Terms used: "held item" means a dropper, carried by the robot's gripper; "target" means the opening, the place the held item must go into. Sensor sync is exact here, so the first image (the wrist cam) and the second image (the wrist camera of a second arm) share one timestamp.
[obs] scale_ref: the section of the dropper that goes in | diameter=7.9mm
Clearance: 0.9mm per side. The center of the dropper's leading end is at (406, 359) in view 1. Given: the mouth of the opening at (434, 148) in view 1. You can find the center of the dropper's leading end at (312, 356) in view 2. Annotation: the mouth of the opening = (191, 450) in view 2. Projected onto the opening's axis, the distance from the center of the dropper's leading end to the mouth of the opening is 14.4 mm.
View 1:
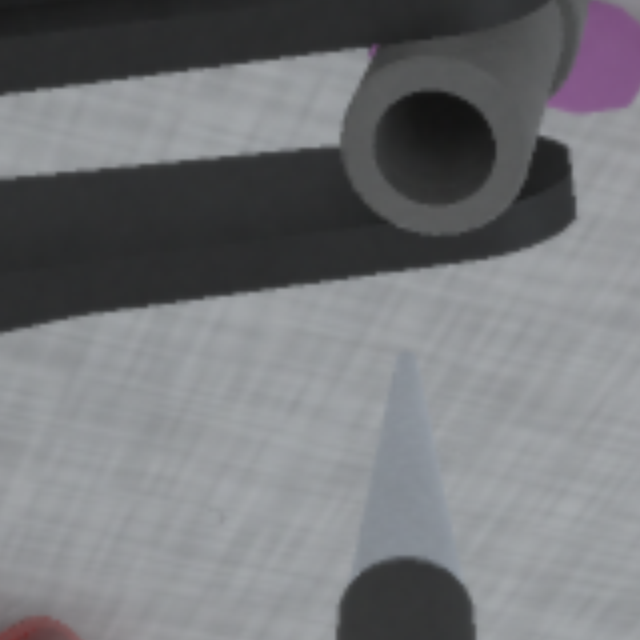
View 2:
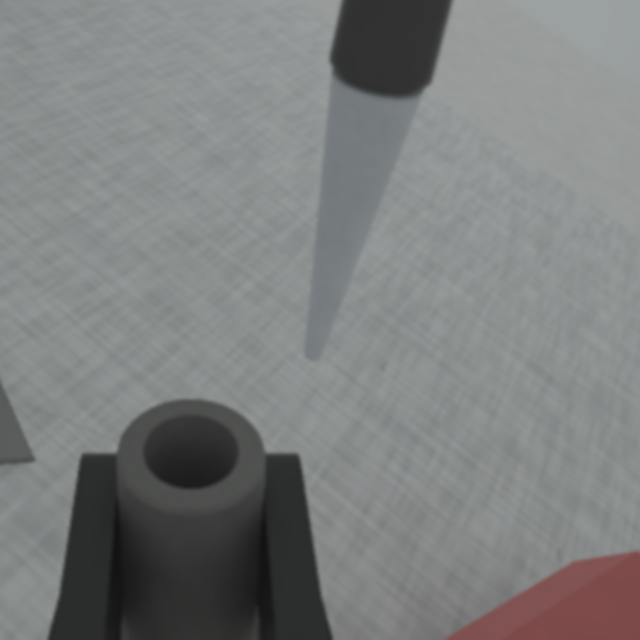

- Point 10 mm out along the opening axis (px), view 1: (415, 196)
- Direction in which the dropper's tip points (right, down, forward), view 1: [-0.01, -0.47, 0.88]
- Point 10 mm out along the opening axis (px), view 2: (191, 378)
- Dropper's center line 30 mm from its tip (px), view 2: (382, 61)
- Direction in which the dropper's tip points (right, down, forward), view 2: [-0.15, 0.91, 0.39]
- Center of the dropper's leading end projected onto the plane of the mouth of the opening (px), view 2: (303, 463)
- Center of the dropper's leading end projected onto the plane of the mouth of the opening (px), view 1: (432, 280)

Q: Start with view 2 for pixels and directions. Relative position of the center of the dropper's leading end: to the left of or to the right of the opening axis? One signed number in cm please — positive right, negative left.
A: 1.13

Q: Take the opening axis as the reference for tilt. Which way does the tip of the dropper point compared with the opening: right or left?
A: Left

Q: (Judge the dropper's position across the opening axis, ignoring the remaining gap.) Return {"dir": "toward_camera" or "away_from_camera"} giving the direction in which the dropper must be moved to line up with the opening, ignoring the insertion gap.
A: {"dir": "away_from_camera"}

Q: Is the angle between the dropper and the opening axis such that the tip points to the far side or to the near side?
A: Near side

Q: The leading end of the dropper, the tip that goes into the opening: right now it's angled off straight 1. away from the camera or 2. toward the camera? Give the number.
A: 2

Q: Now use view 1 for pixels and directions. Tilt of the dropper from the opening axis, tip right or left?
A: Left

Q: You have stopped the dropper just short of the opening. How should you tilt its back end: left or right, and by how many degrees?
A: Left, 10°
